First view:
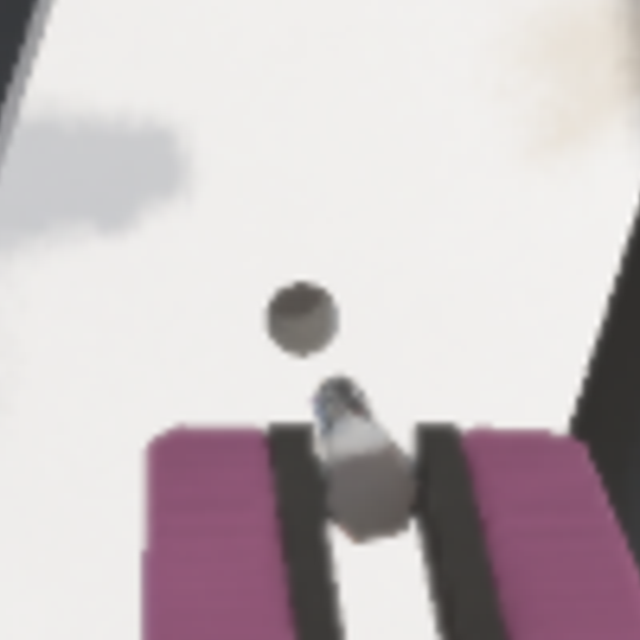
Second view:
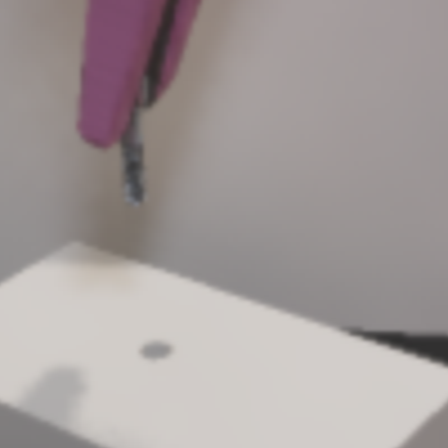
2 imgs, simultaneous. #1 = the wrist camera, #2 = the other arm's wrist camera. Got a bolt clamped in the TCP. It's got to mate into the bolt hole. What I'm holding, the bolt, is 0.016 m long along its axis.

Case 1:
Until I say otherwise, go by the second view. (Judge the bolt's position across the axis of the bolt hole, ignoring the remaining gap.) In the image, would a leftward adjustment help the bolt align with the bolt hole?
No
